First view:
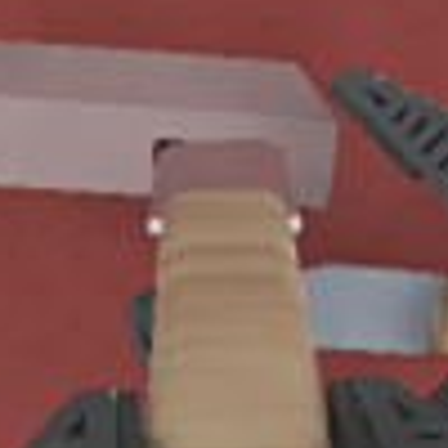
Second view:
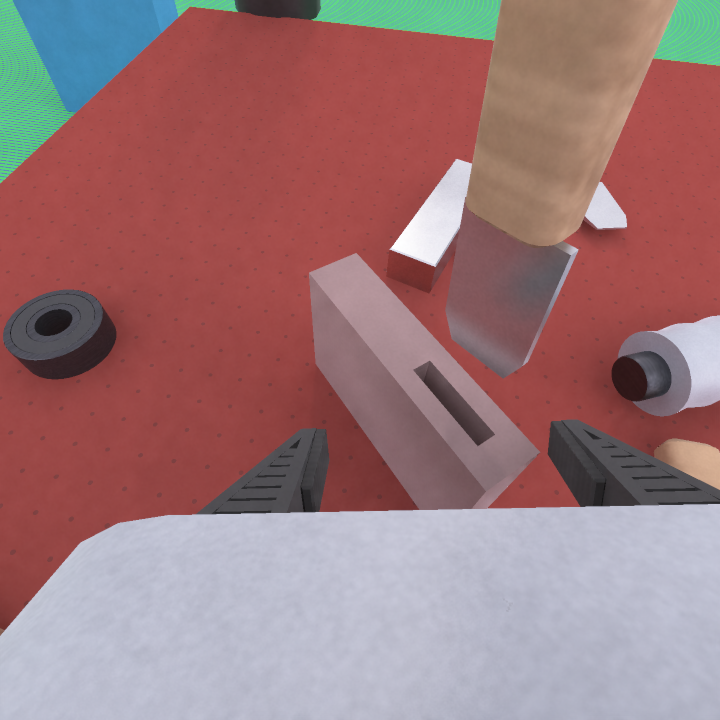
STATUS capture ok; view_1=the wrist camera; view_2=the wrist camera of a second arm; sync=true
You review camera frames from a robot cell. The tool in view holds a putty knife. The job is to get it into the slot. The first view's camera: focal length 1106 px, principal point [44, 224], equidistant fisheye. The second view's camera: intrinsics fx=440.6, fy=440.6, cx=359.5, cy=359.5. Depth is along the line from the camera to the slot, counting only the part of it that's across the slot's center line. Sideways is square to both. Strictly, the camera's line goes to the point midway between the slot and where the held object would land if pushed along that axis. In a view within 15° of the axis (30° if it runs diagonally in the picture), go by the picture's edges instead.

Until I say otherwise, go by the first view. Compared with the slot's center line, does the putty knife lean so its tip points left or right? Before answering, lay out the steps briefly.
Tip at [219, 142]
50 mm back along its center line: [227, 265]
If it were straight, that would be at [257, 254]
The difference has a component of 32.3 px left
At about 7.67 px/mm, that's 32.3 / 7.67 = 4.2 mm
Its rear end leans asin(4.2 / 50) = 5° that way, so its tip points right
=> right

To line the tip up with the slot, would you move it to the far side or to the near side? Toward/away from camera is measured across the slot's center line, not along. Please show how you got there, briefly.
The first view: tip at [219, 142], slot at [220, 157]
The second view: tip at [477, 357], slot at [452, 400]
Let g be the gap along the axis, d the offset away from the first view's camera, and s the offset to the right in the first view
s ≈ 0.7 mm
In the first view it looks -2.4 mm out along the axis: 0.32 g + 0.95 d = -2.4
In the second view it looks 11.6 mm out along the axis: 0.54 g - 0.84 d - 0.09 s = 11.6
Solving: g = 11.6 mm, d = -6.4 mm
=> far side

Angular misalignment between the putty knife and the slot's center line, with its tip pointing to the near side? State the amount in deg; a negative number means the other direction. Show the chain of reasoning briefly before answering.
If it were straight, the putty knife would be seen about 18° from end-on
It's seen about 19° from end-on
Its rear end leans 19 - 18 = 1° to the far side, so its tip points to the near side
=> 1

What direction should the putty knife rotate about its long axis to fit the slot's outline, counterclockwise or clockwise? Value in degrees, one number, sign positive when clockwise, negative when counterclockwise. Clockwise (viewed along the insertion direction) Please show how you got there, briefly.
Across its tip, its midline runs from [174, 143] to [263, 142]
Matched to the slot, that would run from [174, 138] to [263, 147]
So it's rolled about 7° counterclockwise
=> 7
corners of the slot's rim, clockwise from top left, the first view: [154, 137], [288, 148], [284, 176], [151, 166]
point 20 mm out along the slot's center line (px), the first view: [232, 193]
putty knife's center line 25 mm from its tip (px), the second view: [502, 275]
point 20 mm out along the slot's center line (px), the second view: [472, 353]
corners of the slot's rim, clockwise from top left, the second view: [412, 369], [429, 360], [495, 434], [477, 446]
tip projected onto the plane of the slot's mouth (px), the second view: [465, 383]
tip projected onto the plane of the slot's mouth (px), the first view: [212, 124]
